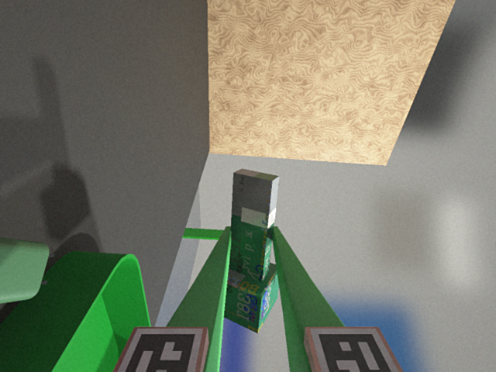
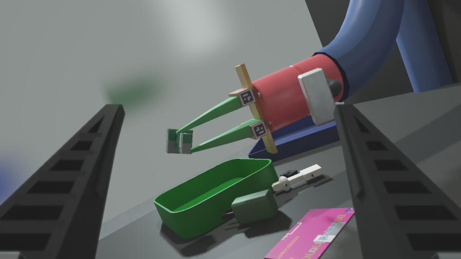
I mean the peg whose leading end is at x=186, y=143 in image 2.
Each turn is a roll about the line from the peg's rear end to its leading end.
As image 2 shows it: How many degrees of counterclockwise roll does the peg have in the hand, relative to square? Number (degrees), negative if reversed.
-27
